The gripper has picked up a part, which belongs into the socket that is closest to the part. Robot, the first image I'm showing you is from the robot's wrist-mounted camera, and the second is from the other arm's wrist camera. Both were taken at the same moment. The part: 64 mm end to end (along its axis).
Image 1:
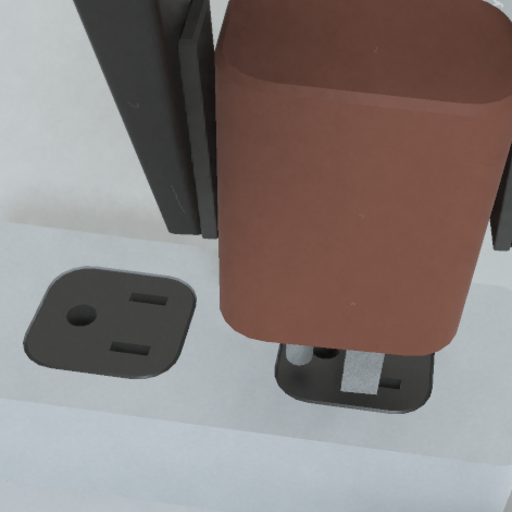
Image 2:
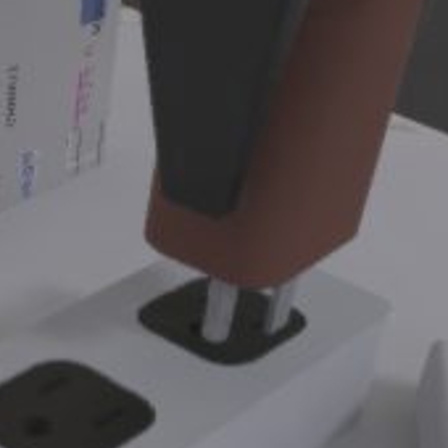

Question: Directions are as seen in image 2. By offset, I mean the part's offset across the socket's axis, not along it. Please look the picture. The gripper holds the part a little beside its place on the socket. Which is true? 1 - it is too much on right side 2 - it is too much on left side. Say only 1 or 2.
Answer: 1
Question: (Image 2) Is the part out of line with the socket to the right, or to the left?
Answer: right
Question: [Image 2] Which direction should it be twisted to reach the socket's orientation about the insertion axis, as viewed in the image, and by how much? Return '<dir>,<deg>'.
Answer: clockwise,3.7
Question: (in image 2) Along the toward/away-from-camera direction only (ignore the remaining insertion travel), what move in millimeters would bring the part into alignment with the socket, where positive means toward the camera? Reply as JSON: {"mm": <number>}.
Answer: {"mm": -6.2}
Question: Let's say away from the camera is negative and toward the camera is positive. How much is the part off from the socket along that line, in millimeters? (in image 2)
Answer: +6.2 mm
